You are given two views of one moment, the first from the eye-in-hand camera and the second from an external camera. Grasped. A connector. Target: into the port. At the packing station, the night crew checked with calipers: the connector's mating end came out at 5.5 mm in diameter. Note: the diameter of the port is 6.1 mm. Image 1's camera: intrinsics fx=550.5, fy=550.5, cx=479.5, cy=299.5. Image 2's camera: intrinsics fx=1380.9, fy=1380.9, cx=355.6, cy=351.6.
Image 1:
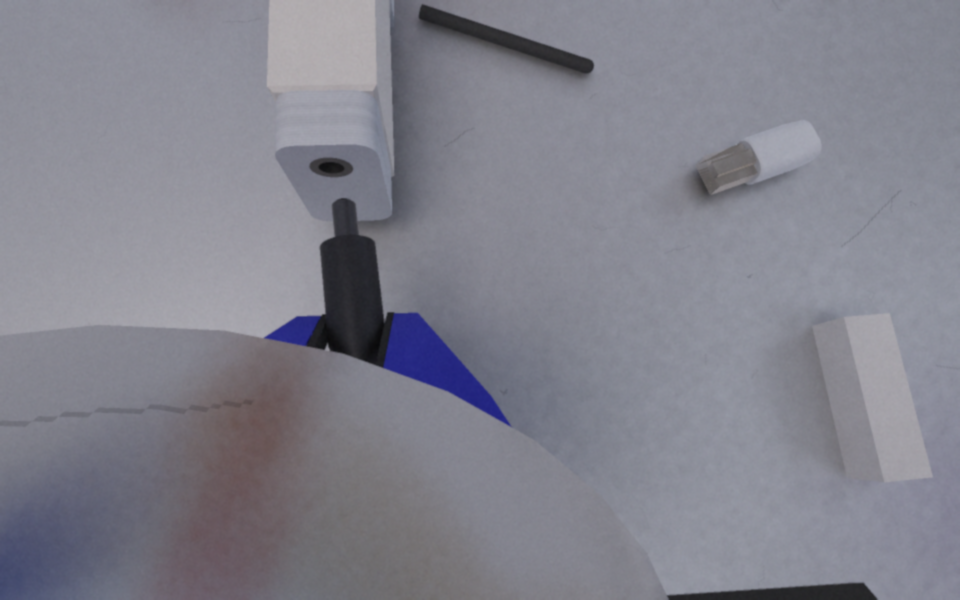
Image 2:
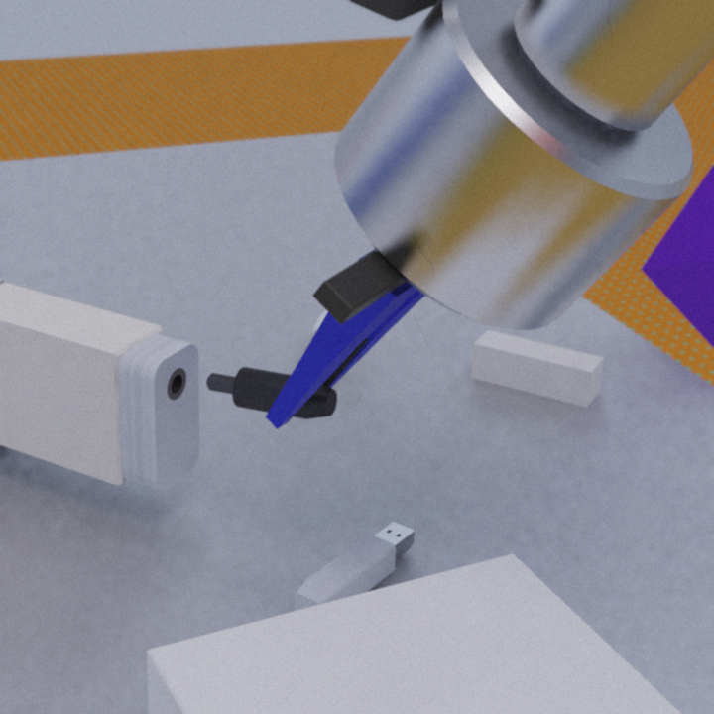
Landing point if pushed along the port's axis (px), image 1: (343, 162)
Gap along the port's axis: 9.9 mm

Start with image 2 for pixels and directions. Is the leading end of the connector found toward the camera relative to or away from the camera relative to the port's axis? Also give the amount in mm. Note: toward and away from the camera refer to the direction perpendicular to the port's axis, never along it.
Away, 1.4 mm

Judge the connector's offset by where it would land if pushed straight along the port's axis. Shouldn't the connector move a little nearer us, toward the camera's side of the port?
Yes
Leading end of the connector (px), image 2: (209, 381)

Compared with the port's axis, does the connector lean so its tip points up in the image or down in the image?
Down

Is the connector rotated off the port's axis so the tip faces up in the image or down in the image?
Down
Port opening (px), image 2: (176, 383)
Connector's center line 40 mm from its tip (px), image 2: (329, 402)
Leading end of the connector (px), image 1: (343, 201)
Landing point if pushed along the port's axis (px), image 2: (182, 373)

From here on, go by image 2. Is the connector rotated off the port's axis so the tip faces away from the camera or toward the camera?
Toward
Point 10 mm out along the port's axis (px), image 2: (204, 392)
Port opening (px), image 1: (331, 167)
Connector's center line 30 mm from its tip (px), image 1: (356, 327)
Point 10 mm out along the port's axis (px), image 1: (331, 207)
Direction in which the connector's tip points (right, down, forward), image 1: [-0.16, -0.95, 0.27]
